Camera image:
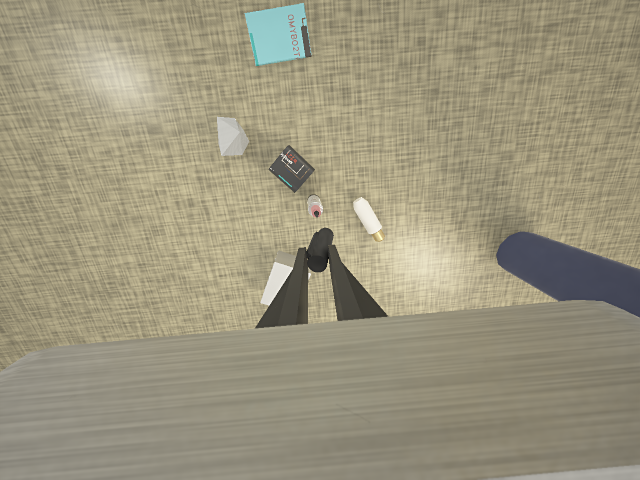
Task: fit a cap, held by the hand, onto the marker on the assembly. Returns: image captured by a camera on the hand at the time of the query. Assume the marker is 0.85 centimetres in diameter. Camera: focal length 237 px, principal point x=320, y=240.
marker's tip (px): x=317, y=215
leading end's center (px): x=325, y=234
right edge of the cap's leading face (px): x=333, y=235
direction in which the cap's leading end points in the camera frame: [0.15, -0.44, 0.89]
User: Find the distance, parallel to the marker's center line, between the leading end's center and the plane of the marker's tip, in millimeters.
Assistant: Can't tell exactly when looking along the axis: roughly 15 to 35 mm. A side view would help.
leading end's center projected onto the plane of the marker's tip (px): x=323, y=225
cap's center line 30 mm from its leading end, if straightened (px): x=330, y=250
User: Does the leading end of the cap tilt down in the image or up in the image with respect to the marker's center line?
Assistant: up
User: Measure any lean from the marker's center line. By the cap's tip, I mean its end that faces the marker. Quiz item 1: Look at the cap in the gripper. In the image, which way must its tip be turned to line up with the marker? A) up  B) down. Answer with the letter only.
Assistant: B
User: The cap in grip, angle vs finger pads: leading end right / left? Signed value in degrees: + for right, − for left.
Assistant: 11
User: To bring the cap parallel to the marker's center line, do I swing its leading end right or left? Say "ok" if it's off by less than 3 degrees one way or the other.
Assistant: left
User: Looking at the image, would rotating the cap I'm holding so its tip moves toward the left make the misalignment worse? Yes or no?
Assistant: No
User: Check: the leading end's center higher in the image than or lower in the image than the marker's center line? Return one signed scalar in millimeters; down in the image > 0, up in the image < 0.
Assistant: 7.6
